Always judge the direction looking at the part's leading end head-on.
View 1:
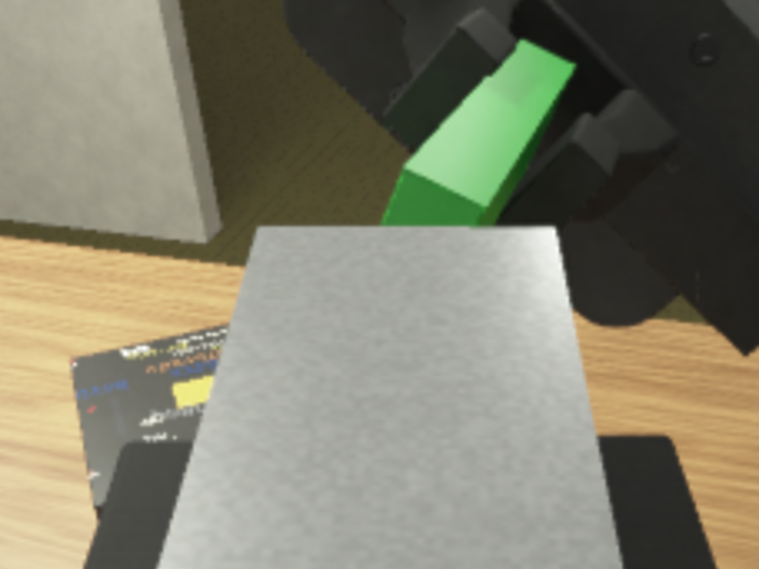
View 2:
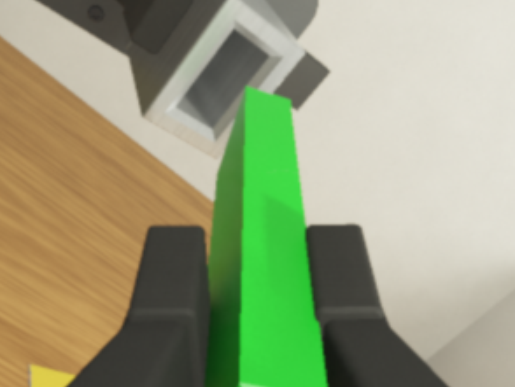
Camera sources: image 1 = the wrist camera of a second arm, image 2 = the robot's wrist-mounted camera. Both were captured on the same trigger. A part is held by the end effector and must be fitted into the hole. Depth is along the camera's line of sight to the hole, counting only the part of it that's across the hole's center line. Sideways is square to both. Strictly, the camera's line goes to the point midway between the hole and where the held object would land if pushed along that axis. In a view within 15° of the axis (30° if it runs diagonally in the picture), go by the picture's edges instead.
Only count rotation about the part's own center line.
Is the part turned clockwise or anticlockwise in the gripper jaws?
anticlockwise
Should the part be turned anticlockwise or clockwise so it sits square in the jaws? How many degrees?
clockwise, 19°
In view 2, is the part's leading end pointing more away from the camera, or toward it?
away
